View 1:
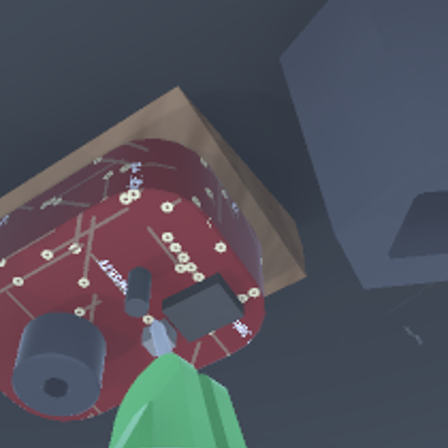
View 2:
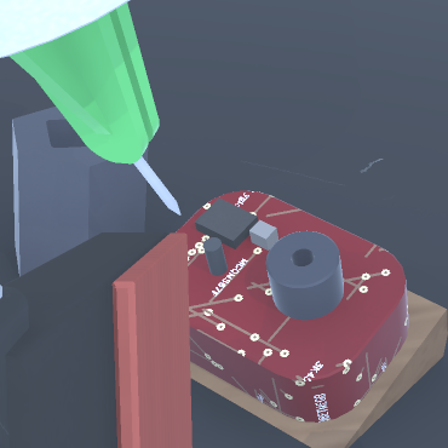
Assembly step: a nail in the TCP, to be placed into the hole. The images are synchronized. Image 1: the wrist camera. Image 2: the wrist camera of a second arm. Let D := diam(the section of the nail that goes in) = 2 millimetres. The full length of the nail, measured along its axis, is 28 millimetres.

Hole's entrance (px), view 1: (55, 387)
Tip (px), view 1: (154, 320)
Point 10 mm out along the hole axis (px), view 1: (46, 434)
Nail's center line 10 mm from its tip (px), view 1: (163, 350)
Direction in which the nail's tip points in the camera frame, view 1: [-0.13, -0.48, 0.87]
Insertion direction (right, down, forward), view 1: [0.04, -0.72, 0.69]
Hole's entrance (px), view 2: (302, 257)
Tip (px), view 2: (180, 214)
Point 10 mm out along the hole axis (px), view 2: (296, 222)
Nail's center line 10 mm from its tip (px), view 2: (153, 180)
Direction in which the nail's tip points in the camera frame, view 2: [0.37, 0.69, 0.62]
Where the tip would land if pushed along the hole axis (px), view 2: (185, 231)
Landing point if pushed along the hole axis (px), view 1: (156, 297)
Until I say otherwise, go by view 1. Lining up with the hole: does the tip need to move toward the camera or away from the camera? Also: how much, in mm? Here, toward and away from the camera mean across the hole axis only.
Away, 21.1 mm
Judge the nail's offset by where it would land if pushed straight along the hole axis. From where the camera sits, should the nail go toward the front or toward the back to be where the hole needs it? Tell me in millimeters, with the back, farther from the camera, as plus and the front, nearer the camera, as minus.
+21.1 mm
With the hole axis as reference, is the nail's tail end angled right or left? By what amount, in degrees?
Right, 7°
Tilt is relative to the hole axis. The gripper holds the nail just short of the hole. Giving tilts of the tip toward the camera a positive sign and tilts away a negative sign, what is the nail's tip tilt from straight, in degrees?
-18°
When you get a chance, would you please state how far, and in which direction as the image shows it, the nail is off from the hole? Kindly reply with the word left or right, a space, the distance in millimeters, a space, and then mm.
right 13.1 mm
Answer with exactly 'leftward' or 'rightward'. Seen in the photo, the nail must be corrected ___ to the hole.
leftward
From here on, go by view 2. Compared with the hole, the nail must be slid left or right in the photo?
Right
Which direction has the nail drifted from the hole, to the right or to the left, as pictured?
It has drifted to the left.
